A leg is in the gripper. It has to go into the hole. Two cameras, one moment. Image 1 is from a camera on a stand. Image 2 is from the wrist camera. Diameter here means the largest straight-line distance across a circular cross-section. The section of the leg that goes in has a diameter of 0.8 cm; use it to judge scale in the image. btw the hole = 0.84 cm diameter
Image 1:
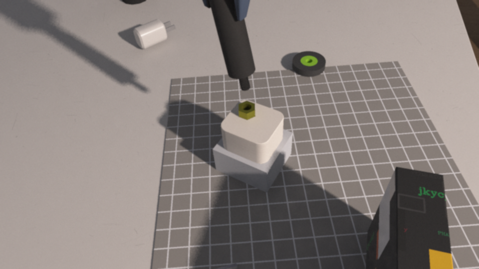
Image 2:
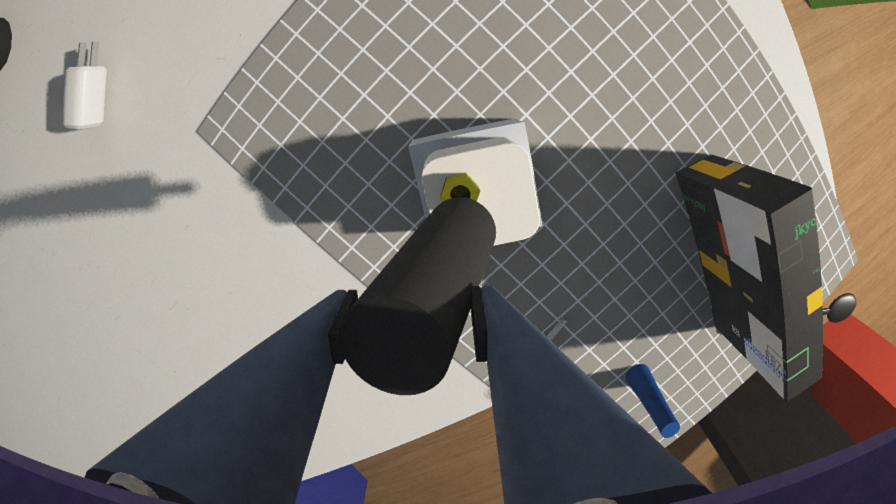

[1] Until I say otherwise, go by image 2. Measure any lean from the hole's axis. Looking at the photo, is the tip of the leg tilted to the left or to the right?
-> To the right.

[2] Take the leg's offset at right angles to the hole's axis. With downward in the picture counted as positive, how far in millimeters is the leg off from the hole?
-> +2.4 mm

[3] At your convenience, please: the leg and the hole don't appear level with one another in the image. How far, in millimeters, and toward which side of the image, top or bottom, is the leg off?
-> Toward the bottom, 2.4 mm

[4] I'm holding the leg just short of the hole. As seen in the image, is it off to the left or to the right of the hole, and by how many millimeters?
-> To the right, 2.4 mm
